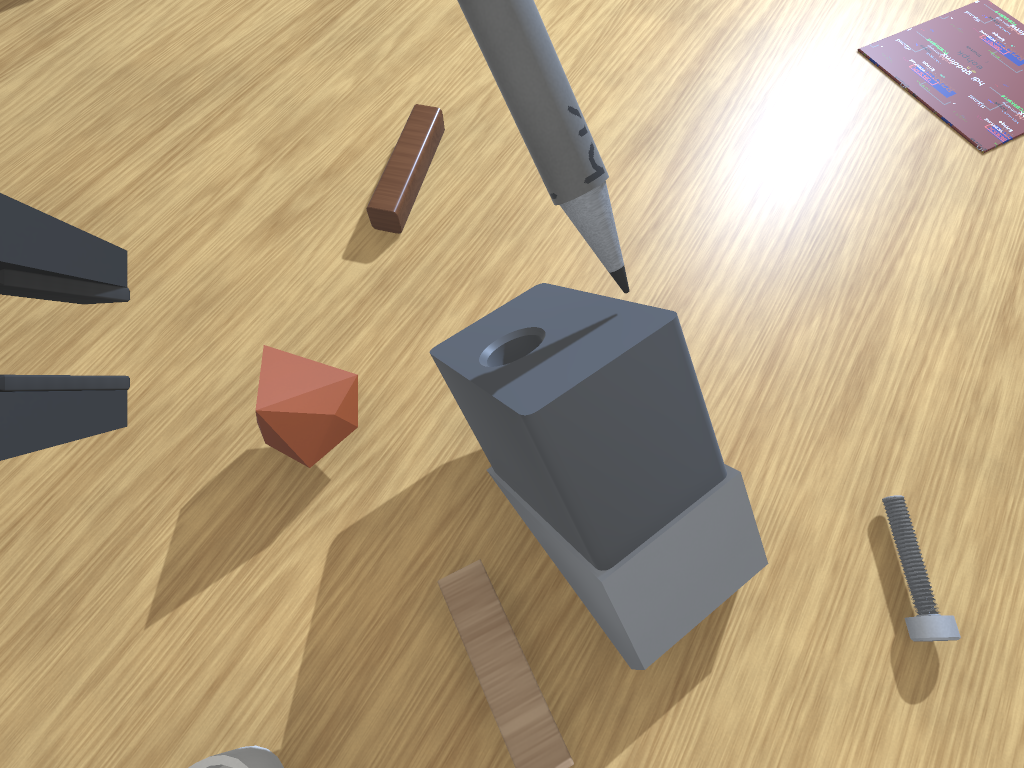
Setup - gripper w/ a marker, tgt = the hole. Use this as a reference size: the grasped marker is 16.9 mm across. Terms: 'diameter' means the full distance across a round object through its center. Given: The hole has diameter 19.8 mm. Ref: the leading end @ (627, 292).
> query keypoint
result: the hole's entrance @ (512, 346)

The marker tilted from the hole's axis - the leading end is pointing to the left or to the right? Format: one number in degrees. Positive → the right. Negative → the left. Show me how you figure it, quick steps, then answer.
Leading end at (627, 292)
50 mm back along its center line: (555, 132)
If it were straight, that would be at (568, 126)
The difference has a component of 13.7 px to the left
At about 3.82 px/mm, that's 13.7 / 3.82 = 3.6 mm
Its rear end leans asin(3.6 / 50) = 4° that way, so its leading end points to the right
=> +4
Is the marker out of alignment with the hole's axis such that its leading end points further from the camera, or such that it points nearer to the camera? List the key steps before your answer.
If it were straight, the marker would be seen about 68° from end-on
It's seen about 71° from end-on
Its rear end leans 71 - 68 = 3° further from the camera, so its leading end points nearer to the camera
=> Nearer
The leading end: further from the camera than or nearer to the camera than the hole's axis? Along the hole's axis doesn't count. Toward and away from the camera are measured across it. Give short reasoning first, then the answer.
Leading end at (627, 292), hole at (512, 346)
Gap along the axis ≈ 4.7 mm
Pushed straight in, it lands at (631, 305)
Its miss has a component of 9.1 px nearer to the camera
Scale that way ≈ 1.24 px/mm
Offset = 9.1 / 1.24 = 7.3 mm
=> Nearer
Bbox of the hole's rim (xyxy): [484, 330, 539, 363]
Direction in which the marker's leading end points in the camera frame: [0.46, 0.81, 0.37]
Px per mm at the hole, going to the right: 3.1
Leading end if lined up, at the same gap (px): (506, 333)
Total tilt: 5°
